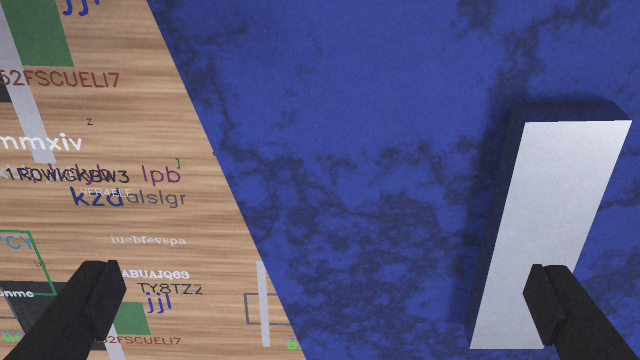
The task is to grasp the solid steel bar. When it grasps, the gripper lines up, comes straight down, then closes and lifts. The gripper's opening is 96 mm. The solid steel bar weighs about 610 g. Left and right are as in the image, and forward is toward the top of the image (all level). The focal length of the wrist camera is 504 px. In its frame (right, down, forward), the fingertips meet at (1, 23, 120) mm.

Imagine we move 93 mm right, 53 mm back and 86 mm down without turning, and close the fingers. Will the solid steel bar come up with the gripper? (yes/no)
yes

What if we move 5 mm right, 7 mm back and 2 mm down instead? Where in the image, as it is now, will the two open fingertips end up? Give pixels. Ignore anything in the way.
(152, 290) and (538, 294)

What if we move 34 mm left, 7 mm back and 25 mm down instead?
(39, 227) and (373, 230)
